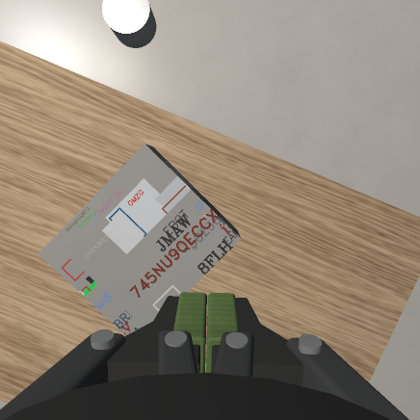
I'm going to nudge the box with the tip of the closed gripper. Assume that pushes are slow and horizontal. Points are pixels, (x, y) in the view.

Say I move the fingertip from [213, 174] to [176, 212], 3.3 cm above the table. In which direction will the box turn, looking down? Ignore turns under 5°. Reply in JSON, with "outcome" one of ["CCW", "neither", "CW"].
{"outcome": "neither"}
